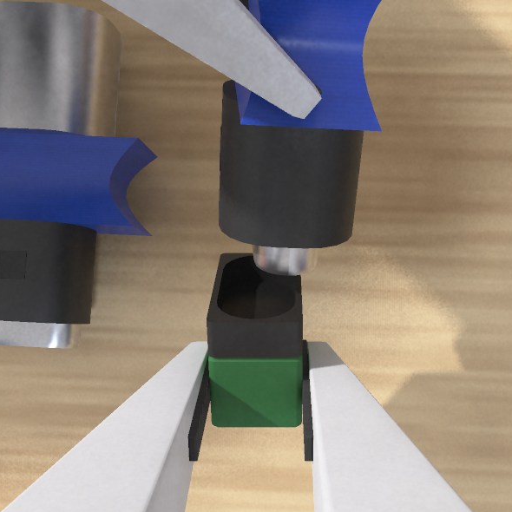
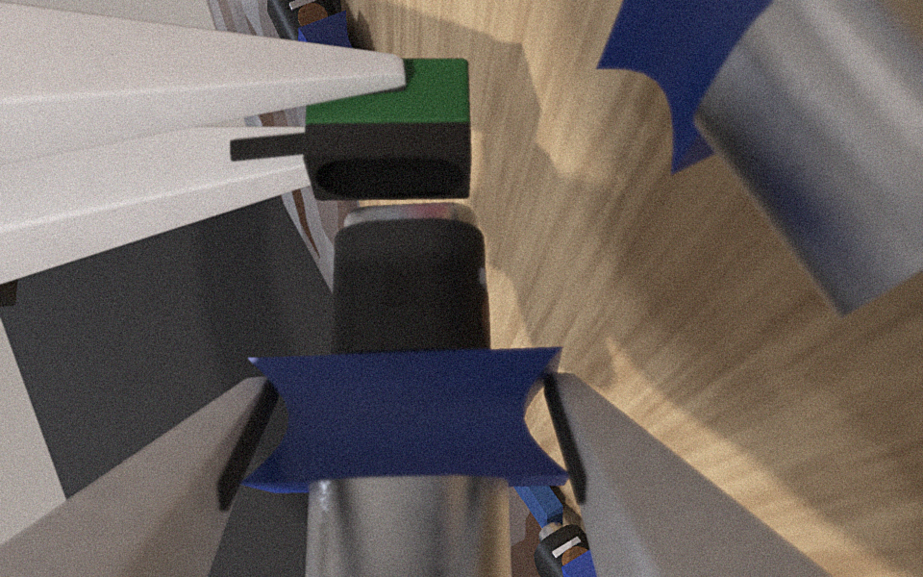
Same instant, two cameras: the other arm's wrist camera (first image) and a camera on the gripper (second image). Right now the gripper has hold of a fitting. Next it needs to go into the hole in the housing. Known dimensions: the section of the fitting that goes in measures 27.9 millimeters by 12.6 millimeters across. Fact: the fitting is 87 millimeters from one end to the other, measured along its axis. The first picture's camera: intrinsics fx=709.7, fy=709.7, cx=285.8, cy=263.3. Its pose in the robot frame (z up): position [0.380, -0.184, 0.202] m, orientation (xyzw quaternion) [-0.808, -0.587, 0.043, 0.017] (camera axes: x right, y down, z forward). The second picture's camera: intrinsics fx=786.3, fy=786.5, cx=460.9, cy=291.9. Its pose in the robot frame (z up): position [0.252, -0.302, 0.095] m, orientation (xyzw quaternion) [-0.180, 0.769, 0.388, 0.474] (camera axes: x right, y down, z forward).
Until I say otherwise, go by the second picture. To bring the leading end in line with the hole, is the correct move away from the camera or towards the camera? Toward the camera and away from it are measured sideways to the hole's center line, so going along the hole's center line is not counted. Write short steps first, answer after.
The second picture: leading end at [411, 216], hole at [390, 178]
The first picture: leading end at [281, 248], hole at [257, 283]
Let g be the gap along the axis, d the offset away from the second picture's camera, and s the offset to the right in the second picture
s ≈ 4.4 mm
In the second picture it looks 7.6 mm out along the axis: 0.86 g + 0.51 d - 0.01 s = 7.6
In the first picture it looks 5.1 mm across the axis (right is positive): 1.0 d + 0.1 s = 5.1
Solving: g = 6.1 mm, d = 4.7 mm
Answer: towards

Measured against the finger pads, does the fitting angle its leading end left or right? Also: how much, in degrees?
0°

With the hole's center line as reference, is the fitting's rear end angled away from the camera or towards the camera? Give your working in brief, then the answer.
Leading end at [411, 216]
50 mm back along its center line: [410, 459]
If it were straight, that would be at [411, 456]
The difference has a component of 3.6 px away from the camera
At about 1.02 px/mm, that's 3.6 / 1.02 = 3.5 mm
Its rear end leans asin(3.5 / 50) = 4° that way, so its leading end points towards the camera
Answer: away

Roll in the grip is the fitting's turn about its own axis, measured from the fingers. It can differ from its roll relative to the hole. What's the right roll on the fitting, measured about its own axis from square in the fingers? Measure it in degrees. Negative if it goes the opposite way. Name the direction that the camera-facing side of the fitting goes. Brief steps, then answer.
Across its leading end, its midline runs from [349, 218] to [473, 213]
Square in the fingers, that would run from [348, 216] to [473, 215]
So it's rolled about 5° left
Answer: -5

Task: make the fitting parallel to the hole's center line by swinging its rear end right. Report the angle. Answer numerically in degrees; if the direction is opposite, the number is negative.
0

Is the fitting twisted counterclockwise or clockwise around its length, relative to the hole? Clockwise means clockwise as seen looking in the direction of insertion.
counterclockwise

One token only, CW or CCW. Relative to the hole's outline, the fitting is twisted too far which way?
CCW
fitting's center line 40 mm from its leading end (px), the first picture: [296, 47]
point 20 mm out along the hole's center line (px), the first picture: [255, 190]
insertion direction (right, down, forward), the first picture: [0.00, 0.92, 0.40]
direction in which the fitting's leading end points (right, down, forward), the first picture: [-0.07, 0.91, 0.40]
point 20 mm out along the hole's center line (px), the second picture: [389, 267]
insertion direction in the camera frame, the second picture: [-0.03, -0.92, 0.38]
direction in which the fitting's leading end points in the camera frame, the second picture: [-0.02, -0.95, 0.32]
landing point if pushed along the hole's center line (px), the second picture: [411, 190]
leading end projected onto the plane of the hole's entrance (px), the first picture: [281, 275]
